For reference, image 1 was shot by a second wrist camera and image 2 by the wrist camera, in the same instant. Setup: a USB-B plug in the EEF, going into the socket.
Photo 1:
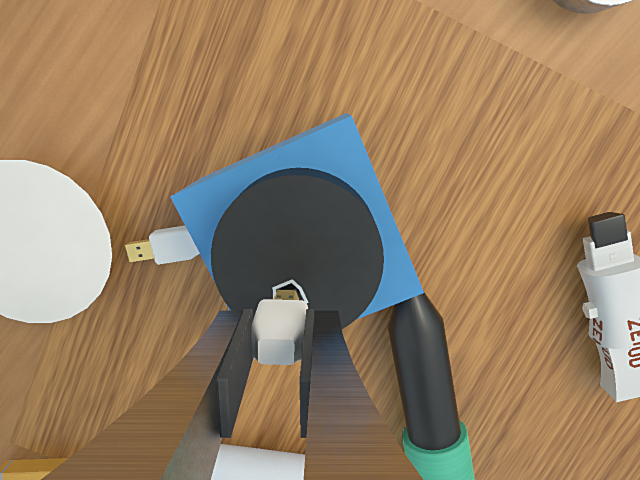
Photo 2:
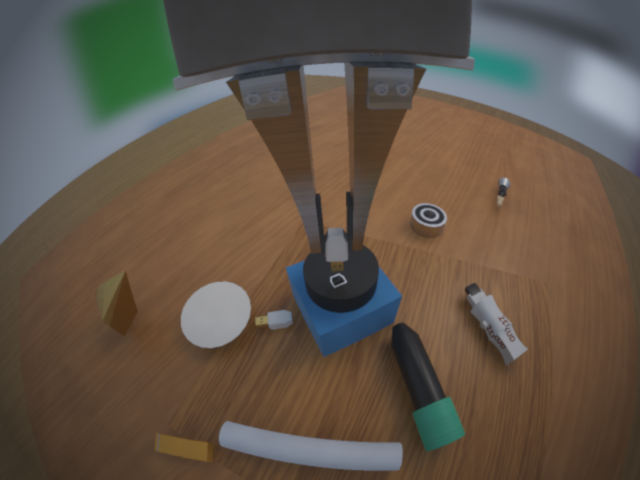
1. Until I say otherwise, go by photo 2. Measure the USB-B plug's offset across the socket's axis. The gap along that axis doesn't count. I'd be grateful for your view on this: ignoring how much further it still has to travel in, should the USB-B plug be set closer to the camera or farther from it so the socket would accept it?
closer
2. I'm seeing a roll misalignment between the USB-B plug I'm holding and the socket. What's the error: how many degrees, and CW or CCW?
25° CW
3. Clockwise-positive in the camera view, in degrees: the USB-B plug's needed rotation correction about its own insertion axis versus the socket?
-25°
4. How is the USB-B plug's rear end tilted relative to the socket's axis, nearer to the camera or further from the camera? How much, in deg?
0 degrees
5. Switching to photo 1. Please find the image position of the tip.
[286, 300]
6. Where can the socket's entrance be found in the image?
[288, 295]
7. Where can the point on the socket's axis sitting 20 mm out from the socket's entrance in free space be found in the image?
[283, 320]
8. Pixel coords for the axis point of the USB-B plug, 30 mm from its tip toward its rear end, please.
[277, 345]
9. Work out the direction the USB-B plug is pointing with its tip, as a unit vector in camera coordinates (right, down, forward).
[0.01, -0.26, 0.96]
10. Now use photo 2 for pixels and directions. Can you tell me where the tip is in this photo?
[337, 267]
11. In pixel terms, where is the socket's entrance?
[337, 280]
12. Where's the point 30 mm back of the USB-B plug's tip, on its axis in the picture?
[335, 235]
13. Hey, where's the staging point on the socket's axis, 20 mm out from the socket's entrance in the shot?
[336, 262]
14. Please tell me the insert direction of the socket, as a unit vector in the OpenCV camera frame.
[0.08, 0.71, 0.70]
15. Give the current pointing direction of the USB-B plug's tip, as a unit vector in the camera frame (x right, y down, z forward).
[0.08, 0.71, 0.70]
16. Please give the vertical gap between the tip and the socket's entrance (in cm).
1.11 cm
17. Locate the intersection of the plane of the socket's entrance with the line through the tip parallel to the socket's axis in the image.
[337, 277]
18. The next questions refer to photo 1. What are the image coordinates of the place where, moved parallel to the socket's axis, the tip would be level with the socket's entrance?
[288, 288]
